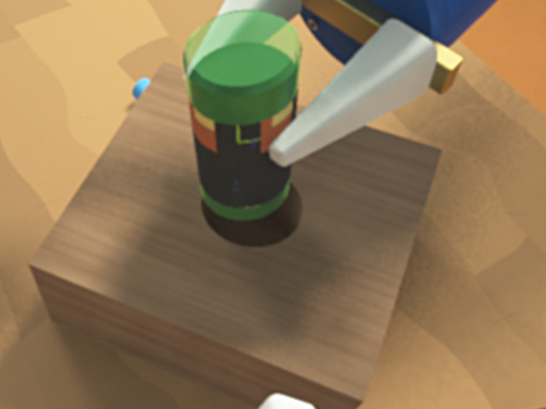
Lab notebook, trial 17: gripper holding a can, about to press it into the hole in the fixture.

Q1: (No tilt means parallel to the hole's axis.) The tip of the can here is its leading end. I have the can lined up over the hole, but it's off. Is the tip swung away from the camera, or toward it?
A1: Away from the camera.
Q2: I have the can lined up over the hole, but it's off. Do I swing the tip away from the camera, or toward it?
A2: Toward the camera.
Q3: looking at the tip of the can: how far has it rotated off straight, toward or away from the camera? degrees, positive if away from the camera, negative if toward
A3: +4°
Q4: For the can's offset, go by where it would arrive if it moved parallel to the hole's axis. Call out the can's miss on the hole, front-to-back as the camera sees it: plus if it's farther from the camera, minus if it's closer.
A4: -1.7 mm
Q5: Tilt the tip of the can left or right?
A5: Left
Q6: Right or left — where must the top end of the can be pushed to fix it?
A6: It must be pushed to the right.
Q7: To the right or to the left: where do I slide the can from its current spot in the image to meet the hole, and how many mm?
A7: To the right, 4.7 mm
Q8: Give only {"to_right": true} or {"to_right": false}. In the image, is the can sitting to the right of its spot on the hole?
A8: {"to_right": false}
